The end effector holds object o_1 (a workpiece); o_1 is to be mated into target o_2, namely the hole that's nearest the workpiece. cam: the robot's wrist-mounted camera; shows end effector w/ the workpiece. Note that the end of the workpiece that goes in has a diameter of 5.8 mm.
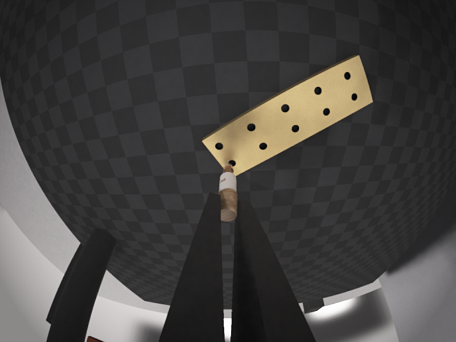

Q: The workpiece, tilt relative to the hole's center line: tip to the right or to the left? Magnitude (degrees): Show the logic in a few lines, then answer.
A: Tip at (228, 165)
50 mm back along its center line: (227, 207)
If it were straight, that would be at (227, 207)
The difference has a component of 0.0 px to the right
At about 1.61 px/mm, that's 0.0 / 1.61 = 0.0 mm
Its rear end leans asin(0.0 / 50) = 0° that way
=> 0°
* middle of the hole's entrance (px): (232, 163)
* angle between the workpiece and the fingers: 3°
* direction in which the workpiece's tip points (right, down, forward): [0.02, -0.56, 0.83]
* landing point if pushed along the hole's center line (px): (228, 165)
